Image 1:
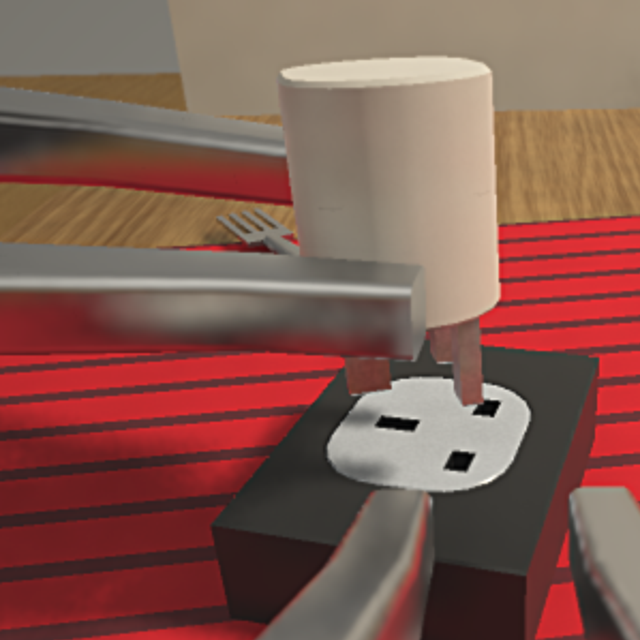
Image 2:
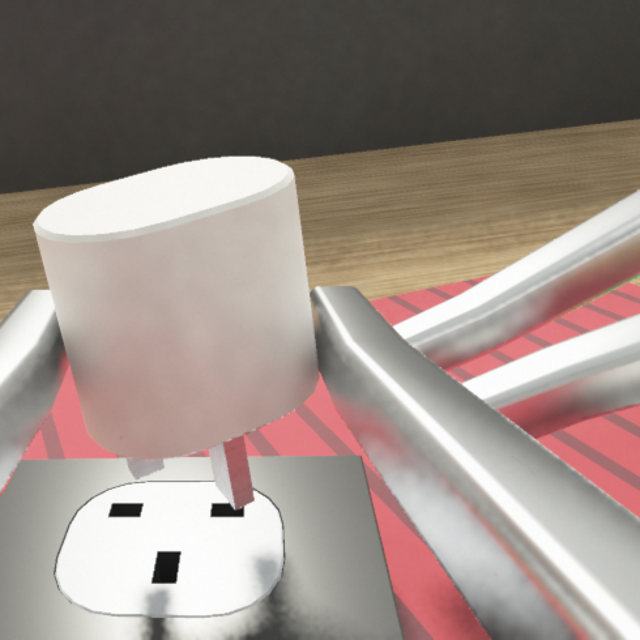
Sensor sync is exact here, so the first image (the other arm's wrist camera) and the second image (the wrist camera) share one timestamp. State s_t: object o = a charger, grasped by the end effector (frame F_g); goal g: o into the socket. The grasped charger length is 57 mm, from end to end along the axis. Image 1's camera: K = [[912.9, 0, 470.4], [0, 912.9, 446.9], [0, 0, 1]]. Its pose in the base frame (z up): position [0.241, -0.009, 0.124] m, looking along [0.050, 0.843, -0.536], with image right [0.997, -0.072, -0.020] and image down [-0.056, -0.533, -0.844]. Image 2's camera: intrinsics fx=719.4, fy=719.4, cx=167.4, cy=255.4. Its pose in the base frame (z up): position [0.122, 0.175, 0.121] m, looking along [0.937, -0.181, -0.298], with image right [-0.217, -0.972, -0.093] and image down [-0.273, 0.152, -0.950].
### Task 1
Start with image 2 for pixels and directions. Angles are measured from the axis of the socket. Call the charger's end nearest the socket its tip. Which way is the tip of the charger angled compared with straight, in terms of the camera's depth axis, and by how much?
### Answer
Away from the camera, 2°
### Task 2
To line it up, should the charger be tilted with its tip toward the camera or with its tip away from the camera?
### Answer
Tilt it 2° with its tip toward the camera.
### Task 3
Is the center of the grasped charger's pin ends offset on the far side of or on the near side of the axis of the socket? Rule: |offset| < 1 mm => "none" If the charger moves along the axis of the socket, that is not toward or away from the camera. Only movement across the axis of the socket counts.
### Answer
near side
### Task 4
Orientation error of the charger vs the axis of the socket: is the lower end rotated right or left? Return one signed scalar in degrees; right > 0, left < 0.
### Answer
5
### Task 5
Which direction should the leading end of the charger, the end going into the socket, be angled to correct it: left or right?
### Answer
left
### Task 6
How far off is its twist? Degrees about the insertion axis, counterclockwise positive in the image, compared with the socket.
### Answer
+29
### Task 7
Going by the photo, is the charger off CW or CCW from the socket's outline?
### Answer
It's off 29° CCW.
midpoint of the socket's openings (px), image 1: (430, 427)
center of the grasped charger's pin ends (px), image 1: (407, 385)
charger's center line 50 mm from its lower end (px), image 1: (384, 112)
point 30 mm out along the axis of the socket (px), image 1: (424, 296)
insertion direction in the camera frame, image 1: [0.02, 0.84, 0.54]
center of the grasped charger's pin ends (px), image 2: (217, 474)
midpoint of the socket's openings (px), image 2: (171, 540)
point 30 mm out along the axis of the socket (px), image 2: (156, 408)
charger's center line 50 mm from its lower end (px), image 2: (170, 231)
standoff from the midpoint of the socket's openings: 1.58 cm
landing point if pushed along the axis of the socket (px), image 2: (222, 542)
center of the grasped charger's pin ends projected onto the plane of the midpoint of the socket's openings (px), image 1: (412, 453)
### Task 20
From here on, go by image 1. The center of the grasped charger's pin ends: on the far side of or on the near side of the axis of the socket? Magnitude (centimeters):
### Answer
near side, 0.97 cm
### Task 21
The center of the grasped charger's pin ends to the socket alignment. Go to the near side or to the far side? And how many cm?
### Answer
far side, 0.97 cm
